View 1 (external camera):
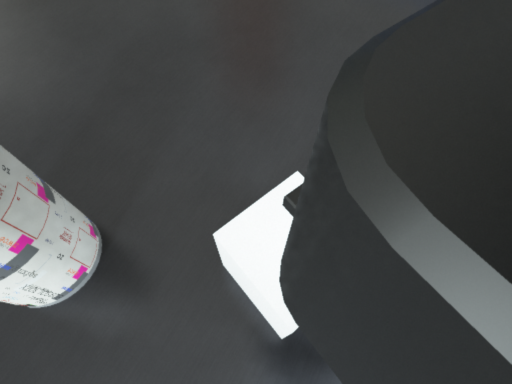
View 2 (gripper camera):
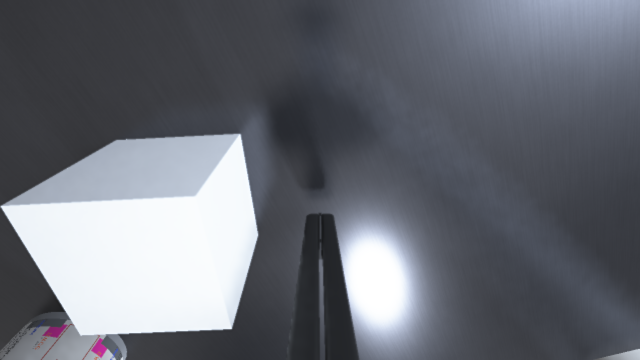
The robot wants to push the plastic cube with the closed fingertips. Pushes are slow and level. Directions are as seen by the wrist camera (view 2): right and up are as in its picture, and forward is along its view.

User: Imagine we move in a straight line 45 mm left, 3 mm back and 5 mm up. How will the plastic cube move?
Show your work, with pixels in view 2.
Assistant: The push goes from [320, 217] to [227, 207].
In view 2, it goes mostly left.
The center of mass is at [168, 224]. Projected to the push's height, it's at [185, 202].
The push's line passes through the center of mass.
Pushing left, through the center of mass, slides it with almost no turn.
Answer: It slides along with almost no turn.
